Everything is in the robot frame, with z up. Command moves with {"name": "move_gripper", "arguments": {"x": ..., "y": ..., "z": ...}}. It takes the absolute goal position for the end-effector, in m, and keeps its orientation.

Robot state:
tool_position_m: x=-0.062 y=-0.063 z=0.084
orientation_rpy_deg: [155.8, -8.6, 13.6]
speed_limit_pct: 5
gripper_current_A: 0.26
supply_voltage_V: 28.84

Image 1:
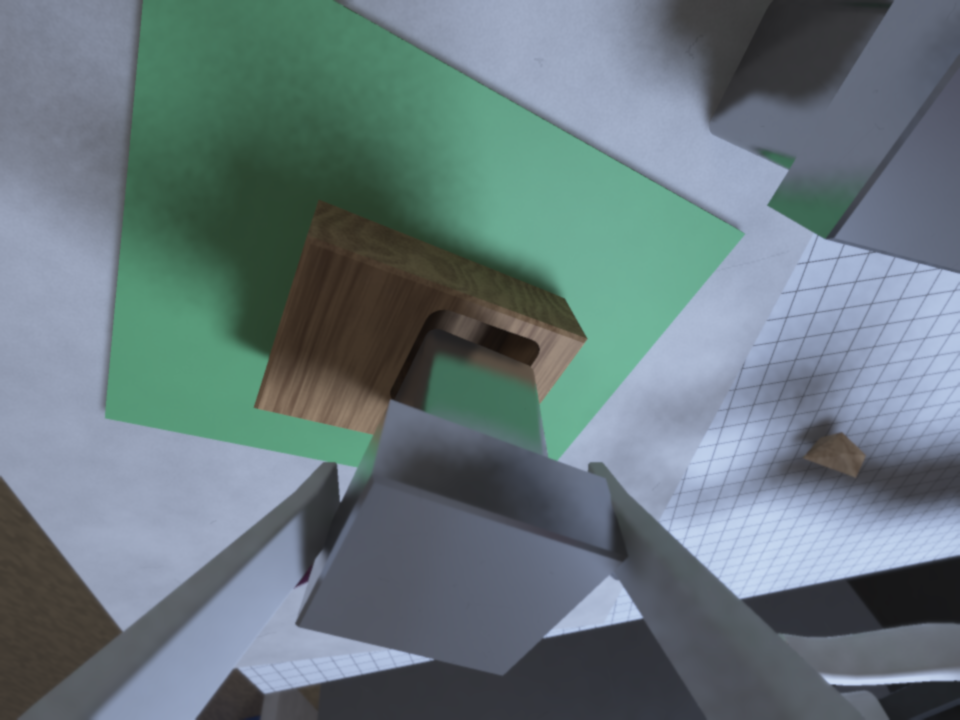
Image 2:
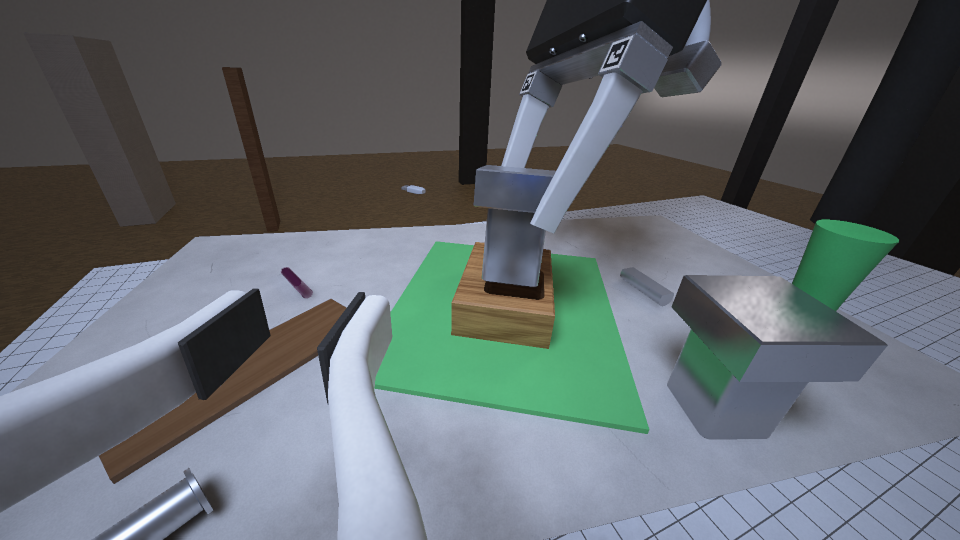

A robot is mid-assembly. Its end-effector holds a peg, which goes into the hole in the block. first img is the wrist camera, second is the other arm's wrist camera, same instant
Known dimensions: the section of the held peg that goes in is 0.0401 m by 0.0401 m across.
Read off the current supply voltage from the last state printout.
28.84 V

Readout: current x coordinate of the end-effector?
-0.062 m
